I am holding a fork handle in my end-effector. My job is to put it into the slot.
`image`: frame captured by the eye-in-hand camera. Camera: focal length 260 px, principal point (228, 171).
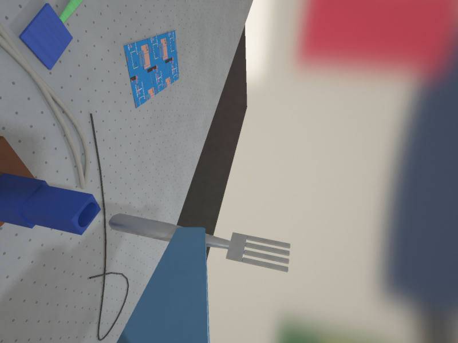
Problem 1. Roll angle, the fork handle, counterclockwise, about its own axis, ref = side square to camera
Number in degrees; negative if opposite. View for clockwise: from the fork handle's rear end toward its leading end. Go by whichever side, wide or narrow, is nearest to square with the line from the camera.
-30
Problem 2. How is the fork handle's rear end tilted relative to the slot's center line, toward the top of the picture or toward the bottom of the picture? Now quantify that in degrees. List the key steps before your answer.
Leading end at (111, 220)
50 mm back along its center line: (178, 234)
If it were straight, that would be at (178, 234)
The difference has a component of 0.0 px toward the top of the picture
At about 1.55 px/mm, that's 0.0 / 1.55 = 0.0 mm
Its rear end leans asin(0.0 / 50) = 0° that way
Final answer: 0 deg
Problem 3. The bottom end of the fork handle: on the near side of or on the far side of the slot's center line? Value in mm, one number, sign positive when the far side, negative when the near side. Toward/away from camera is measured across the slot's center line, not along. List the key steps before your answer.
Leading end at (111, 220), slot at (87, 214)
Gap along the axis ≈ 1.7 mm
Pushed straight in, it lands at (109, 219)
Its miss has a component of 22.5 px to the far side
Scale that way ≈ 0.93 px/mm
Offset = 22.5 / 0.93 = 24.2 mm
Final answer: 24.2
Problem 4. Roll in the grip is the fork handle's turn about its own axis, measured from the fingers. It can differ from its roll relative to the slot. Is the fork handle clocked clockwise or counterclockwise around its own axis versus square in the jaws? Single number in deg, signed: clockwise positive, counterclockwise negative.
-13
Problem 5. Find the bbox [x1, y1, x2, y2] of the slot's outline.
[78, 202, 96, 227]
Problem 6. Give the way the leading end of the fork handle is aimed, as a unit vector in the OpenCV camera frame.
[-0.97, -0.15, 0.19]
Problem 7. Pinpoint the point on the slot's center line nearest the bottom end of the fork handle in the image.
(90, 215)
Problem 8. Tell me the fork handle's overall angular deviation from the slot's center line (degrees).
0
